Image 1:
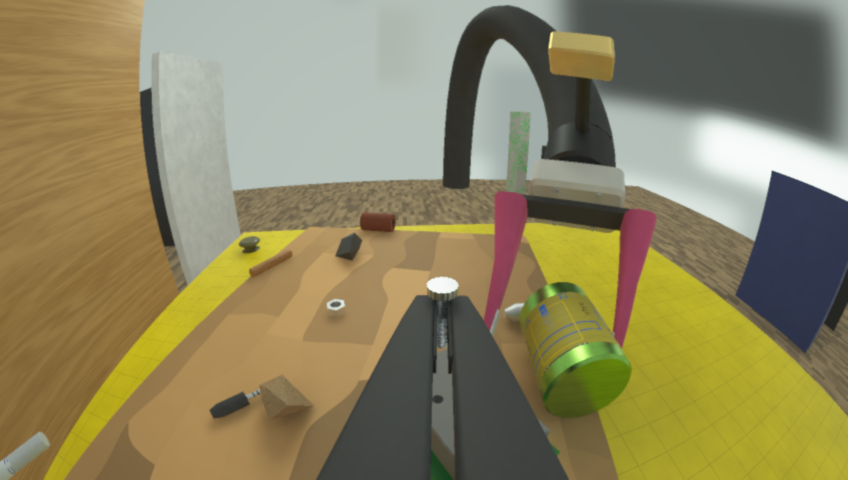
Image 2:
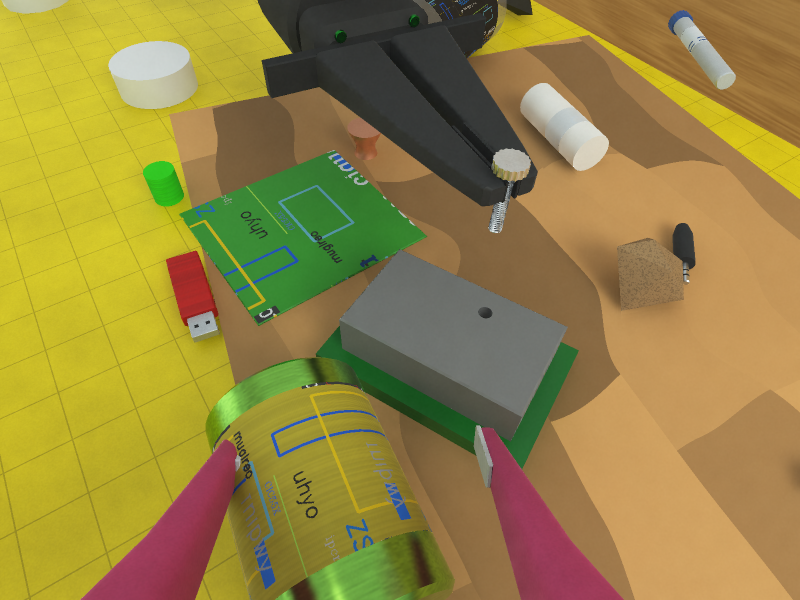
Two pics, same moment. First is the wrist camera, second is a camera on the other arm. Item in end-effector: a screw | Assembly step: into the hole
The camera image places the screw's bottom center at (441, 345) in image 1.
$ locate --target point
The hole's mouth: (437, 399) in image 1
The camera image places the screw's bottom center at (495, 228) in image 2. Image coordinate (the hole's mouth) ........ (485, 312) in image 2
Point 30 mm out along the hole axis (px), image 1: (439, 360)
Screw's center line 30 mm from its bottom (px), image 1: (442, 285)
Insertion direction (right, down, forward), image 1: [-0.01, 0.92, 0.39]
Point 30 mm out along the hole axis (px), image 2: (497, 265)
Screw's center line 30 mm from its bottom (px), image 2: (511, 160)
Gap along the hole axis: 45 mm
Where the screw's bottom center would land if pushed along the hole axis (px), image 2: (477, 304)
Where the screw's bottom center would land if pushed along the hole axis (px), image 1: (438, 406)

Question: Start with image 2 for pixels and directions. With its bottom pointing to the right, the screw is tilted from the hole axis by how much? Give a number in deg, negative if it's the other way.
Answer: -1

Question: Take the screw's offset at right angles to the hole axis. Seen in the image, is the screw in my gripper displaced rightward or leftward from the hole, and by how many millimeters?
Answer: Leftward, 4 mm

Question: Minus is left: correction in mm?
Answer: 4 mm

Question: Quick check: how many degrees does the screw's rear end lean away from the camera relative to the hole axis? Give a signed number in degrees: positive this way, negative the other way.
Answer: 0

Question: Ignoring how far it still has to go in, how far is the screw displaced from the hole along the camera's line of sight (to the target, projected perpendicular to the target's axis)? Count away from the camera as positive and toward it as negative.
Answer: +3 mm

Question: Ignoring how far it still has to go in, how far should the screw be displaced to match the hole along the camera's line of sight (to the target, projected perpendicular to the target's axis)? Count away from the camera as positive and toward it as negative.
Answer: -3 mm

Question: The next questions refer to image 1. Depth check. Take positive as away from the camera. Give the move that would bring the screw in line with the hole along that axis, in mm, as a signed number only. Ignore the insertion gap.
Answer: +5

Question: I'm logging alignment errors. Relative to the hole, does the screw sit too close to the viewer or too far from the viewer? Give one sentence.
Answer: It sits too close to the viewer.
